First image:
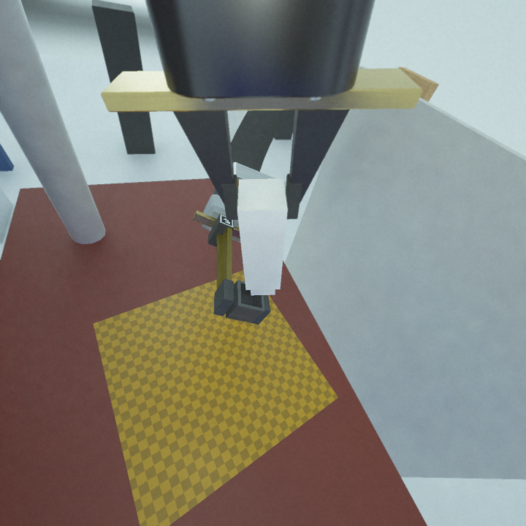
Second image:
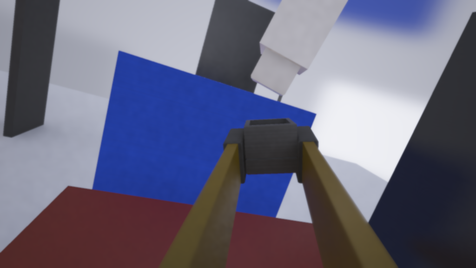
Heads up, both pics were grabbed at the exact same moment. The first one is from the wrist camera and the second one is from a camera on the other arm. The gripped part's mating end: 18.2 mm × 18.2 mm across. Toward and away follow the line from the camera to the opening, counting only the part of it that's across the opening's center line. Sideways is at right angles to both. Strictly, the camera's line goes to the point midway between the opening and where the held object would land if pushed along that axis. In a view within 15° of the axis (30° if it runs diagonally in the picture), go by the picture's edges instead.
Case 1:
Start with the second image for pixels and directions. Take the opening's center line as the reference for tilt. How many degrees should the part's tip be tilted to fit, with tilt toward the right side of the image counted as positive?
32°
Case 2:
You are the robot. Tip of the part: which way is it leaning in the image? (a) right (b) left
b
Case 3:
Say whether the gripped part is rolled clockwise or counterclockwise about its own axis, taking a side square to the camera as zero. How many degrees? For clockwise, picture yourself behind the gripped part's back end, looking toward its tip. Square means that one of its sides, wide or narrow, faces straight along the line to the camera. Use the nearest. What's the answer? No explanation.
clockwise, 1°
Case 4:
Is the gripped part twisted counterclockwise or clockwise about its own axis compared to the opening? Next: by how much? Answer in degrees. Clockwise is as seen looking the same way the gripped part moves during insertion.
clockwise, 3°
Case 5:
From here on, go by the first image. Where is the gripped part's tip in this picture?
(262,285)
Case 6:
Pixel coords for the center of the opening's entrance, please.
(251,295)
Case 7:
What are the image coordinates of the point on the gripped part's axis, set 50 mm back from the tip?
(262,242)
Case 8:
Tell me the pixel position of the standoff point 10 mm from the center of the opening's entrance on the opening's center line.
(257,289)
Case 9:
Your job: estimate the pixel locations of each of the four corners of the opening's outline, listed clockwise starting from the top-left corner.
(240,282), (260,288), (262,308), (241,303)
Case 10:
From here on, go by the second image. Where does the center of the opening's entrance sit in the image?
(268,121)
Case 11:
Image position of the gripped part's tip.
(266,87)
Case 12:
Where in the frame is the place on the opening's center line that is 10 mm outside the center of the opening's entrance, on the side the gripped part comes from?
(268,102)
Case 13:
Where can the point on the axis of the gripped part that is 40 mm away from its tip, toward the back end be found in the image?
(308,11)
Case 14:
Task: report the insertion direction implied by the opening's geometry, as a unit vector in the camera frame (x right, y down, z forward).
[0.06, 0.98, 0.18]
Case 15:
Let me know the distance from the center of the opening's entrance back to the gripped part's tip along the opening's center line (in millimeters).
17.4 mm
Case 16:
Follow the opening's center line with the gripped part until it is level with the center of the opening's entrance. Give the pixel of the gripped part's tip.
(268,121)
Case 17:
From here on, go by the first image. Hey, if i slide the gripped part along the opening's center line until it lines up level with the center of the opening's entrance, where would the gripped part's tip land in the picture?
(251,296)
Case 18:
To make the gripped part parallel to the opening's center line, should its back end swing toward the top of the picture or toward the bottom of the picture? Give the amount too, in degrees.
down, 23°
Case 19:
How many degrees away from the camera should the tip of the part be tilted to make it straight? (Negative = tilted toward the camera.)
-22°
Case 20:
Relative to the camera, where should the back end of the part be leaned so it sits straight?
Away from the camera
